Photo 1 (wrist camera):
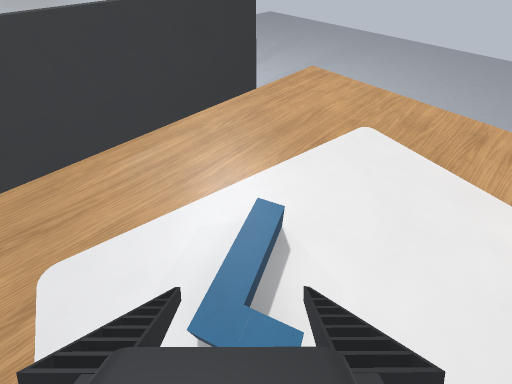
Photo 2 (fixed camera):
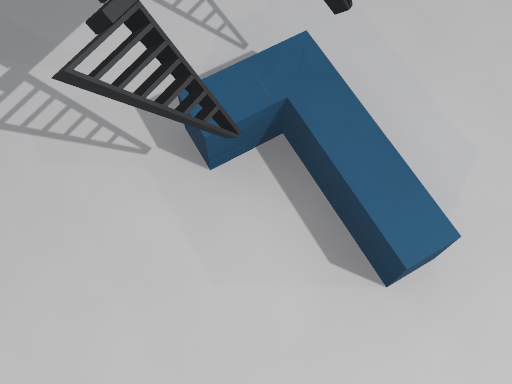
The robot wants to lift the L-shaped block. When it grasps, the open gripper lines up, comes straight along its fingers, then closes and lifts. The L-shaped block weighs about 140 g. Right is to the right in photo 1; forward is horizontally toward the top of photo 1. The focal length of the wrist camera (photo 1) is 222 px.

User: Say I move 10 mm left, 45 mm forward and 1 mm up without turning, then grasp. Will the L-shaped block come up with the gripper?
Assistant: No
